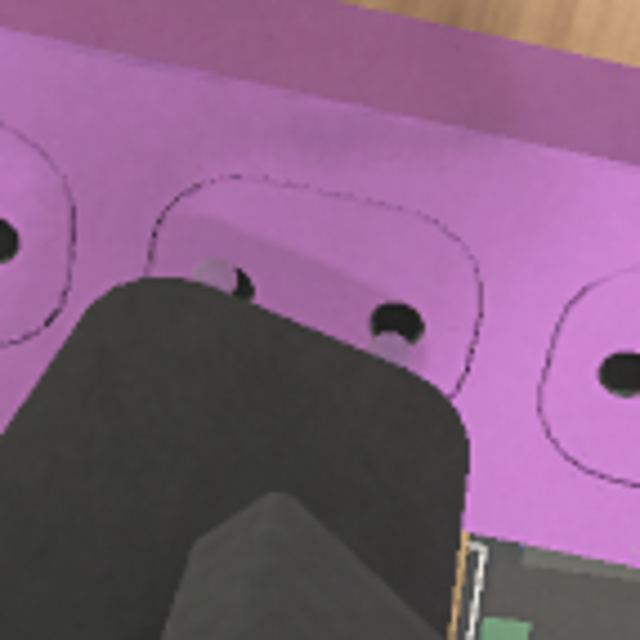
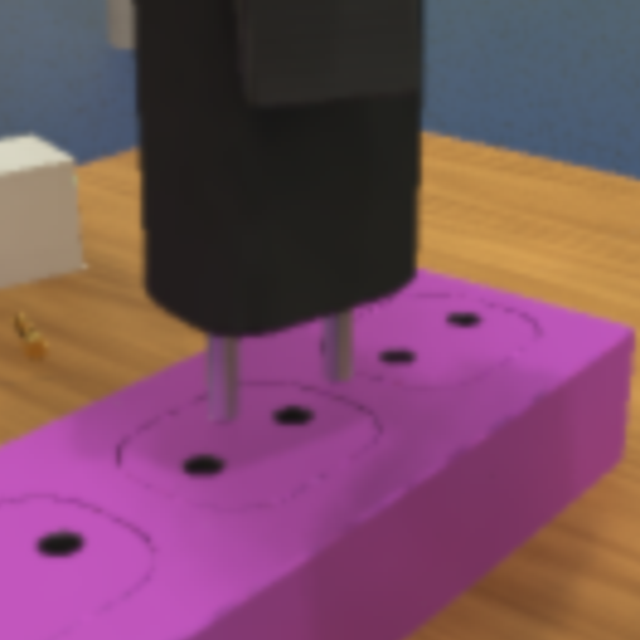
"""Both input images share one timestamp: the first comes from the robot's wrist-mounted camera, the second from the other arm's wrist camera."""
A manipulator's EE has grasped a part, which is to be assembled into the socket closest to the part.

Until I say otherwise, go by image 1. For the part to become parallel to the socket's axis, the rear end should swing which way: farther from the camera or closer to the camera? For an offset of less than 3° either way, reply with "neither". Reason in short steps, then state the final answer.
Leading end at [304, 311]
20 mm back along its center line: [249, 458]
If it were straight, that would be at [249, 464]
The difference has a component of 6.1 px closer to the camera
At about 9.54 px/mm, that's 6.1 / 9.54 = 0.6 mm
Its rear end leans asin(0.6 / 20) = 2° that way, so its leading end points farther from the camera
Final answer: neither

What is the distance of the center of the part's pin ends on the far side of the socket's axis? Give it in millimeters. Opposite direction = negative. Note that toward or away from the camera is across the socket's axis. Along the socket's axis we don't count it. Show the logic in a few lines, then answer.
Image 1: leading end at [304, 311], socket at [311, 307]
Image 2: leading end at [282, 396], socket at [249, 440]
Let g be the gap along the axis, d the offset away from image 1's camera, and s the offset to the right in image 1
s ≈ -0.5 mm
In image 1 it looks 0.5 mm out along the axis: 0.63 g + 0.78 d = 0.5
In image 2 it looks 5.6 mm out along the axis: 0.88 g + 0.36 d - 0.3 s = 5.6
Solving: g = 8.9 mm, d = -6.5 mm
Final answer: -6.5

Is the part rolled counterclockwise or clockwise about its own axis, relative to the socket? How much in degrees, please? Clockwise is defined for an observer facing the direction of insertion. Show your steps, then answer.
Across its leading end, its midline runs from [197, 265] to [410, 356]
Matched to the socket, that would run from [191, 286] to [417, 335]
So it's rolled about 13° clockwise
Final answer: clockwise, 13°
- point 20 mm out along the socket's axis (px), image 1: [262, 445]
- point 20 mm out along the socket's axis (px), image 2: [245, 307]
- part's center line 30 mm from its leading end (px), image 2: [283, 182]
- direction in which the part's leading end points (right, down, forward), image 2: [0.05, 0.90, 0.42]
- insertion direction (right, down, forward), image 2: [0.08, 0.91, 0.40]
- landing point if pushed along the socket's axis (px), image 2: [283, 454]
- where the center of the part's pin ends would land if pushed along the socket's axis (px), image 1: [323, 259]
